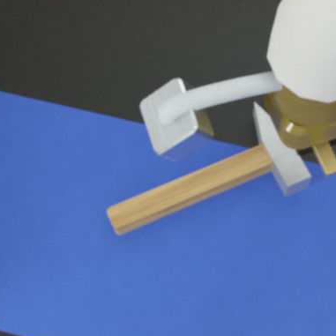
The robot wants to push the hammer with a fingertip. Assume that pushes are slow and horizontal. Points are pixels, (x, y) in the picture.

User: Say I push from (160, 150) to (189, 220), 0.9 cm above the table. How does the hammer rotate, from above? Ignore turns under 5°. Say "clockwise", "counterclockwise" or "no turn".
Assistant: counterclockwise
